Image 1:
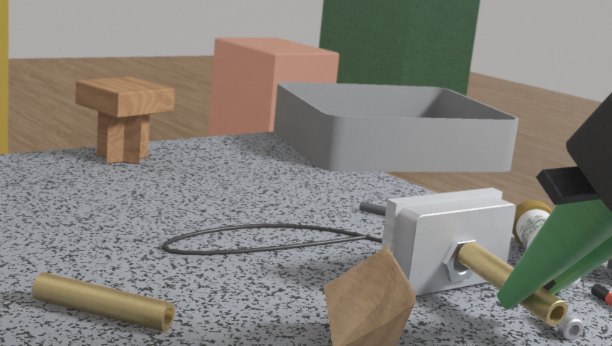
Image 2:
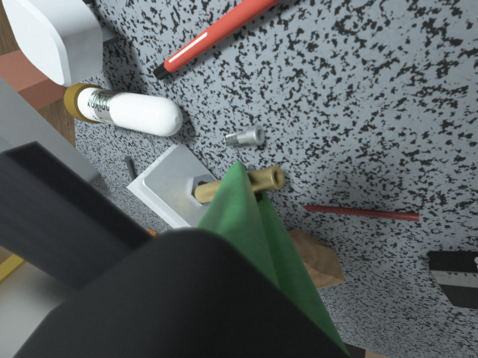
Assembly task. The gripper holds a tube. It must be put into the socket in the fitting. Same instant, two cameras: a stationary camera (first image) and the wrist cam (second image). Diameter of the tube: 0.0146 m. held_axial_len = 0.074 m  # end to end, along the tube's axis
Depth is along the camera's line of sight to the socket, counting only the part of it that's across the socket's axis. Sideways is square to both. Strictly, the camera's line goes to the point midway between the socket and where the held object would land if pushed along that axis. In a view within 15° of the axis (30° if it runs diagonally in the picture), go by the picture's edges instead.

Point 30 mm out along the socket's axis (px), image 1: (501,280)
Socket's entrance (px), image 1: (464,261)
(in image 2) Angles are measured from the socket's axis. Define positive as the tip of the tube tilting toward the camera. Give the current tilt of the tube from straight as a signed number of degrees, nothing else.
6
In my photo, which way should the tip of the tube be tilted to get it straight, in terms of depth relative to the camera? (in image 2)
Away from the camera
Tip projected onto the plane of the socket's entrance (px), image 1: (465,251)
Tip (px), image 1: (468,253)
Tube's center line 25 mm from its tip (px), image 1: (496,271)
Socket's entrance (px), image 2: (204,189)
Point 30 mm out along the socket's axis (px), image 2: (226,182)
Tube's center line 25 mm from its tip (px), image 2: (222,189)
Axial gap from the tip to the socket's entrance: 2.3 mm
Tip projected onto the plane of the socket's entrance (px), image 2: (200,194)
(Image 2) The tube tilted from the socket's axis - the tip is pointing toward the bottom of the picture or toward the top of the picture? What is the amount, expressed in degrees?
Up, 3 degrees
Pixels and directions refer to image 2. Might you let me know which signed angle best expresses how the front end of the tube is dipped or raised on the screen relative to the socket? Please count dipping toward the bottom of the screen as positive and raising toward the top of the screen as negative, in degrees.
-3°
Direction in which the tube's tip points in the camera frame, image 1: [-0.46, -0.34, 0.82]
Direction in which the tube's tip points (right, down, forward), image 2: [-0.73, 0.18, 0.66]
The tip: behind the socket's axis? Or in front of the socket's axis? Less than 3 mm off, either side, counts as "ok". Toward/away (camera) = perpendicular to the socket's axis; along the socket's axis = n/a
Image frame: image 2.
In front
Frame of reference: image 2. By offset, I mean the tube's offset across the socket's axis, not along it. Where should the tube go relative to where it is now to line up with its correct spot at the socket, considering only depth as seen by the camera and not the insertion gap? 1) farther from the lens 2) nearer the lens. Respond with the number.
1
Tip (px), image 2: (202,193)
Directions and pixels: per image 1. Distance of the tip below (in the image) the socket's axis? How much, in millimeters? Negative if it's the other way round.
-5.5
